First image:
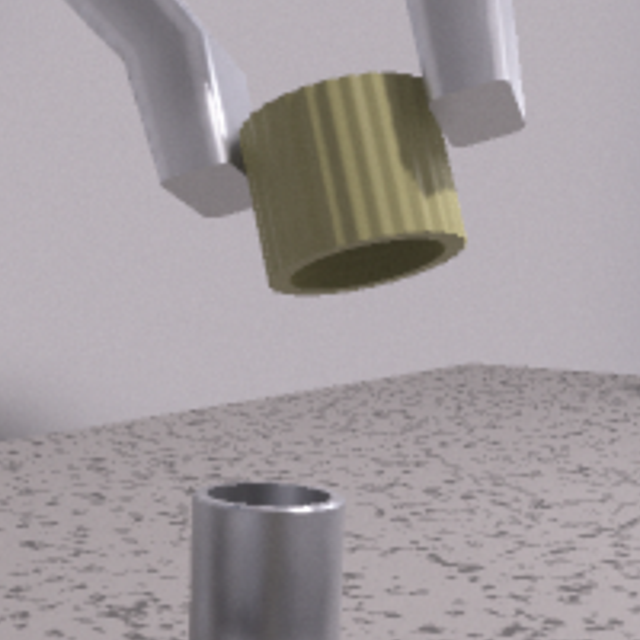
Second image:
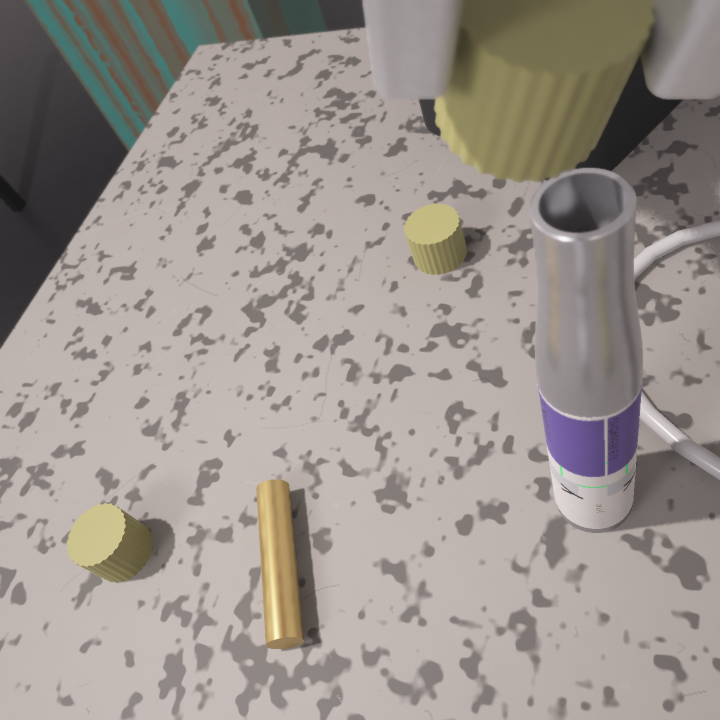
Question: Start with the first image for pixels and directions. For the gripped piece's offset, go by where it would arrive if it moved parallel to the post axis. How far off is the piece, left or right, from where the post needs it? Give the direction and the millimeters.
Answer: 11.0 mm right
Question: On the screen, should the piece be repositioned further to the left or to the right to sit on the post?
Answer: It should be repositioned further to the left.
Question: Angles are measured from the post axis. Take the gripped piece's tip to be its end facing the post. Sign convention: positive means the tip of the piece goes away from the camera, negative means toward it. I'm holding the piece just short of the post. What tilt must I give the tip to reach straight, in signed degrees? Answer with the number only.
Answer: 16
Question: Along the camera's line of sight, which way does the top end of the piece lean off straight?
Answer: Away from the camera
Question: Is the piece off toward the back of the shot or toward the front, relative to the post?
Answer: Toward the back
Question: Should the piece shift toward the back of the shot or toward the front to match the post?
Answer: Toward the front
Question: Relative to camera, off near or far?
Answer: Far
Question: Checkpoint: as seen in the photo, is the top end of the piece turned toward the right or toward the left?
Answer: left
